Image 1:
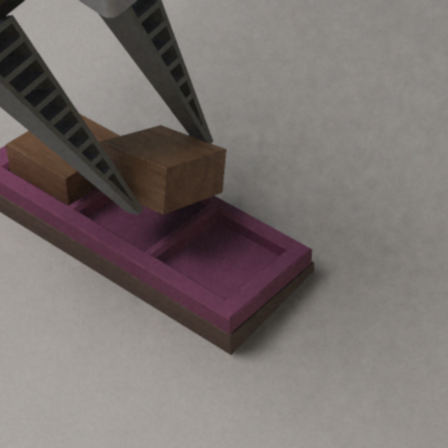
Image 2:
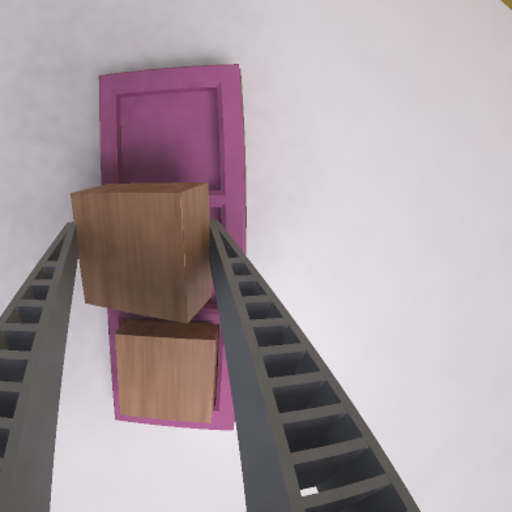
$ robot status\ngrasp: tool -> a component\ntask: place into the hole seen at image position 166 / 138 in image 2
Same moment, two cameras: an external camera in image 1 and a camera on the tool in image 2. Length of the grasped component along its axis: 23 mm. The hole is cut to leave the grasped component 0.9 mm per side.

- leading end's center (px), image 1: (160, 189)
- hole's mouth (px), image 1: (222, 250)
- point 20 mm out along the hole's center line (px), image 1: (221, 219)
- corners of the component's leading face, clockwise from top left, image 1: (96, 186), (158, 167), (222, 192), (163, 214)
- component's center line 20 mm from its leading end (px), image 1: (163, 151)
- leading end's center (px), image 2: (158, 238)
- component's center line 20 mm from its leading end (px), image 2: (130, 253)
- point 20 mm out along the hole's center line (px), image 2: (156, 132)
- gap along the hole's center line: 15.9 mm
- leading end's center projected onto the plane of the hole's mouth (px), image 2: (165, 232)
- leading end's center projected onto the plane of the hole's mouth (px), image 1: (162, 214)

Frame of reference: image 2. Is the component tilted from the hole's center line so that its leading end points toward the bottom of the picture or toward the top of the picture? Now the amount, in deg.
up, 8°

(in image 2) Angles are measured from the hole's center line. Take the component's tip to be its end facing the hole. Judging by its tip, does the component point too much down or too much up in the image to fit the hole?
up

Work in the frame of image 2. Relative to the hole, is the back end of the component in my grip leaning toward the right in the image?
No

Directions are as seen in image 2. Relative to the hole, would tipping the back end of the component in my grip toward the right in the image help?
Yes

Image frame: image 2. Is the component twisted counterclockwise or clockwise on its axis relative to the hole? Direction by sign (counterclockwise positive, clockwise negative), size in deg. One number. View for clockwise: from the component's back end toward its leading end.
0

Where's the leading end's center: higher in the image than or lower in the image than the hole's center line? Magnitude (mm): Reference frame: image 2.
lower, 40.1 mm

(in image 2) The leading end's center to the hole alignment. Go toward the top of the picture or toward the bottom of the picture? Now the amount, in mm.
up, 40.1 mm

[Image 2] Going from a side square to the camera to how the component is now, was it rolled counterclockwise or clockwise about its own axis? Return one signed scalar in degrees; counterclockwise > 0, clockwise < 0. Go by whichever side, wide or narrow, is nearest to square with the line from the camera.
-29
